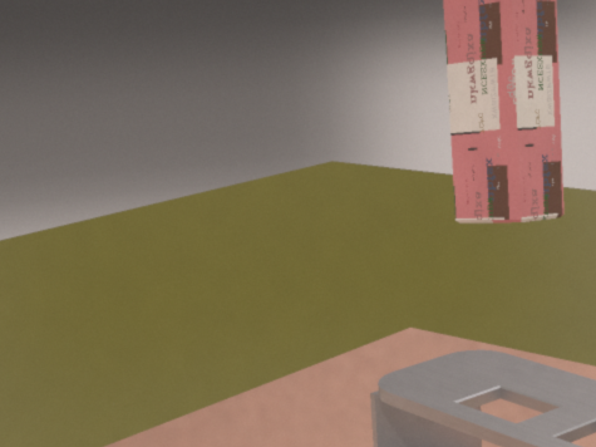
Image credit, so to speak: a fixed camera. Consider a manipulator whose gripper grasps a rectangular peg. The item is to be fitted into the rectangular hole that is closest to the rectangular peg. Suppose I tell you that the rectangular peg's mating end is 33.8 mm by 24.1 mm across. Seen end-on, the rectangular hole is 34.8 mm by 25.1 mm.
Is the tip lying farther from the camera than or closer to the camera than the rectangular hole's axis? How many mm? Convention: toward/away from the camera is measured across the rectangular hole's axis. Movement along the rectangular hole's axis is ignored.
closer, 3.8 mm

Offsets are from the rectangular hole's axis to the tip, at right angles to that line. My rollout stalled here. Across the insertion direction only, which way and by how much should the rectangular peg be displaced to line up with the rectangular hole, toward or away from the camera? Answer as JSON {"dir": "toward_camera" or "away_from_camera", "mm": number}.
{"dir": "away_from_camera", "mm": 3.8}

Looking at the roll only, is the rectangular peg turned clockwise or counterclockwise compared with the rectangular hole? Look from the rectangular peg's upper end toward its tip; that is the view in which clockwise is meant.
counterclockwise

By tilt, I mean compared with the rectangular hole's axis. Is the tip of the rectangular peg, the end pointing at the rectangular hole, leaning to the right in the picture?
Yes

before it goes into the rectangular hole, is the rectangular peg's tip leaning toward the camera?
yes

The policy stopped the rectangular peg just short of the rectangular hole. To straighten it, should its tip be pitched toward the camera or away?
Its tip should be pitched away from the camera.

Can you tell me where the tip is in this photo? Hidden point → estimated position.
[509, 220]

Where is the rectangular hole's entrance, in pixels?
[507, 403]

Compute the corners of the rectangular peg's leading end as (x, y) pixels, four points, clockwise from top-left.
[460, 222], [498, 218], [559, 217], [521, 222]

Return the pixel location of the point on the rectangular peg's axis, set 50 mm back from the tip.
[503, 83]

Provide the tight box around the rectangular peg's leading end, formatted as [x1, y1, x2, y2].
[460, 217, 559, 222]

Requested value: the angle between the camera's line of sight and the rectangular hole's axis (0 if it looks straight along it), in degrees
69 deg

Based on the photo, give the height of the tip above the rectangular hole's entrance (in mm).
75.7 mm

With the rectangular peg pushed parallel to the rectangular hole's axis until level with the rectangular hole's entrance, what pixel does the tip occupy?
[512, 406]

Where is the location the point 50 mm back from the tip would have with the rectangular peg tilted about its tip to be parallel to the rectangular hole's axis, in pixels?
[507, 84]

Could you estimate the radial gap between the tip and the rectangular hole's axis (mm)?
4.2 mm
